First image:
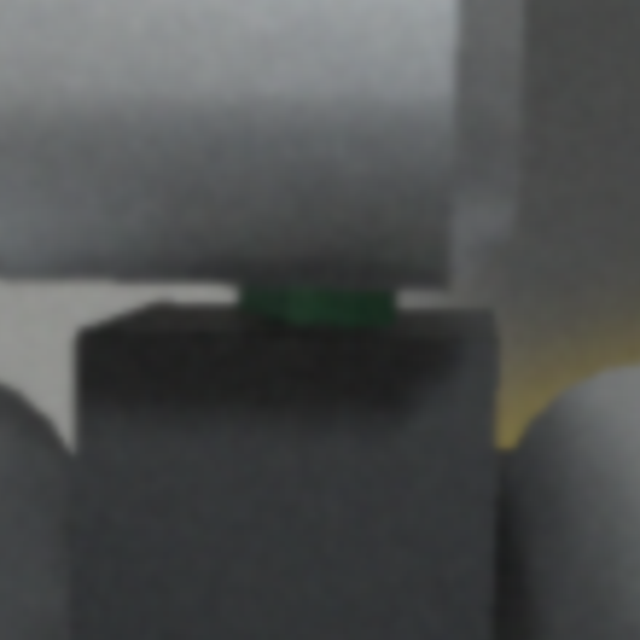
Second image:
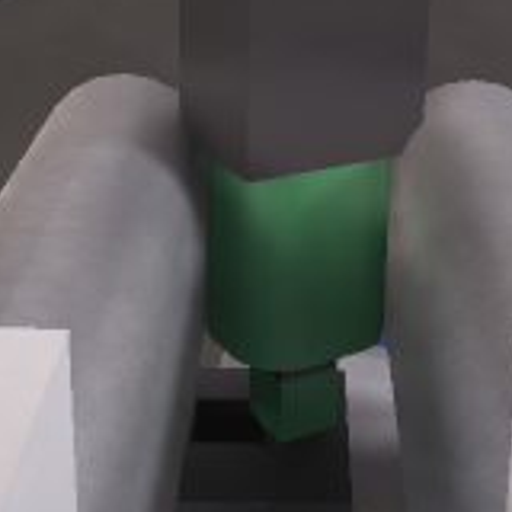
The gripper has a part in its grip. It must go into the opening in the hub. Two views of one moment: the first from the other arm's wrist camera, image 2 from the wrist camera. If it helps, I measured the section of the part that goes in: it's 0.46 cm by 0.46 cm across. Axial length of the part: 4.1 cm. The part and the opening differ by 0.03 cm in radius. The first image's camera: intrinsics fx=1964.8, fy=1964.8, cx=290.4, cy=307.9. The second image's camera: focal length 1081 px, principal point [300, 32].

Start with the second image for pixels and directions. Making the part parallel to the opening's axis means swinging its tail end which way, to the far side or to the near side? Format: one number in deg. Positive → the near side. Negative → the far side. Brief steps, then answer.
If it were straight, the part would be seen about 54° from end-on
It's seen about 58° from end-on
Its tail end leans 58 - 54 = 4° to the far side, so its leading end points to the near side
Answer: 4
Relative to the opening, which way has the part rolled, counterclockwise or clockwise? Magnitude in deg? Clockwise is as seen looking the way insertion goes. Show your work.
Across its leading end, its midline runs from [264, 428] to [318, 411]
Matched to the opening, that would run from [260, 418] to [323, 420]
So it's rolled about 31° counterclockwise
Answer: Counterclockwise, 31 deg
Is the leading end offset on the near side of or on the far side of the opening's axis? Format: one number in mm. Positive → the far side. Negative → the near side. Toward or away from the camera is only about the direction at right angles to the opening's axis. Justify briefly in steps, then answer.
The second image: leading end at [292, 419], opening at [229, 420]
The first image: leading end at [313, 317], opening at [329, 319]
Let g be the gap along the axis, d the offset away from the second image's camera, and s the offset to the right in the second image
s ≈ 4.6 mm
In the second image it looks 0.0 mm out along the axis: 0.81 g + 0.59 d - 0.02 s = 0.0
In the first image it looks -0.6 mm across the axis (right is positive): 1.0 d - 0.03 s = -0.6
Solving: g = 0.5 mm, d = -0.5 mm
Answer: -0.5
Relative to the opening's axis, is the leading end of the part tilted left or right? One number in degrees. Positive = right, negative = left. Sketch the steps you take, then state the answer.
Leading end at [292, 419]
30 mm back along its center line: [302, 11]
If it were straight, that would be at [299, 19]
The difference has a component of 4.0 px right
At about 15.28 px/mm, that's 4.0 / 15.28 = 0.3 mm
Its tail end leans asin(0.3 / 30) = 1° that way, so its leading end points left
Answer: -1
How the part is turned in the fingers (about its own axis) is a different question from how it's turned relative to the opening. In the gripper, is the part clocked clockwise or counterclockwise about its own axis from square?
Counterclockwise
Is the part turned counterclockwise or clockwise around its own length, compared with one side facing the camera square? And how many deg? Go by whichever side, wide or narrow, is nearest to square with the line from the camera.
Counterclockwise, 31 deg
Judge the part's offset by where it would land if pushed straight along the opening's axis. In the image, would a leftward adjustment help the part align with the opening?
Yes
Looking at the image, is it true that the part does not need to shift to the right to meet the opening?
Yes
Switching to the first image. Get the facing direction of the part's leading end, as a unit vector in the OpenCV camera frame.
[-0.09, 0.99, 0.08]
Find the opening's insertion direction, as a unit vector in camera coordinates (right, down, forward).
[-0.02, 1.00, 0.06]
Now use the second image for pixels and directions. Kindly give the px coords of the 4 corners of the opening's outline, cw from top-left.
[196, 397], [266, 399], [263, 444], [189, 442]
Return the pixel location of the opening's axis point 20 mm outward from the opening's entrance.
[229, 165]
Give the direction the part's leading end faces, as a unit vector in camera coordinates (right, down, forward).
[-0.02, 0.98, 0.21]
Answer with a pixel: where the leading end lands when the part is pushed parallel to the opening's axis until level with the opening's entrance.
[292, 423]
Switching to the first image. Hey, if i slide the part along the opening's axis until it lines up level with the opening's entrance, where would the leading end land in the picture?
[313, 327]
